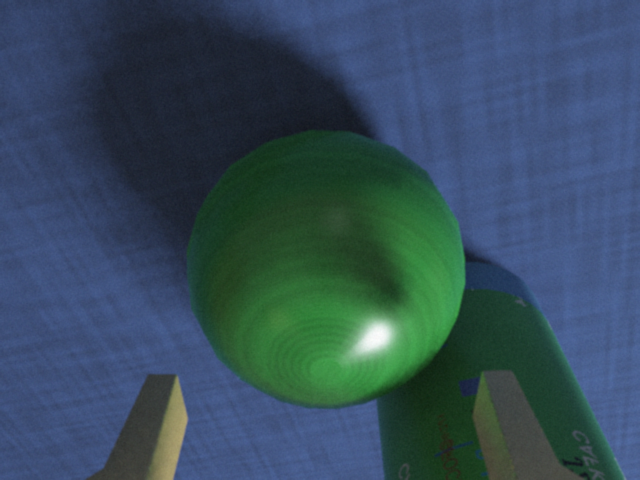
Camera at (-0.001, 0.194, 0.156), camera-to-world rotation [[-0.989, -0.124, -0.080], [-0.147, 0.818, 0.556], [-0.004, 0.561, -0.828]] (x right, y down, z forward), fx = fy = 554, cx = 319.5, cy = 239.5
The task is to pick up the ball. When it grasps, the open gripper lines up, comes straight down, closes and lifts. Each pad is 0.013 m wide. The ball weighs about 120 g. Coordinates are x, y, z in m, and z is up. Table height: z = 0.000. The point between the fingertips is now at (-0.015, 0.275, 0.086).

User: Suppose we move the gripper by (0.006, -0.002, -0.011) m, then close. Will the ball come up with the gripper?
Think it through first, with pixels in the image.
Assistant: Open fingertips: (164, 345) and (437, 342)
Their height above the table: 0.075 m
Way in: clear.
Between the pads: nothing. They close 0.003 m short of it.
Answer: No

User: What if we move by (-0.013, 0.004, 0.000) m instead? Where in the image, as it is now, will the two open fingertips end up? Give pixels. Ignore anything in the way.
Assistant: (250, 418) and (536, 415)

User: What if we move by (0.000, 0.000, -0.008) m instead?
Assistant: (191, 364) and (467, 362)
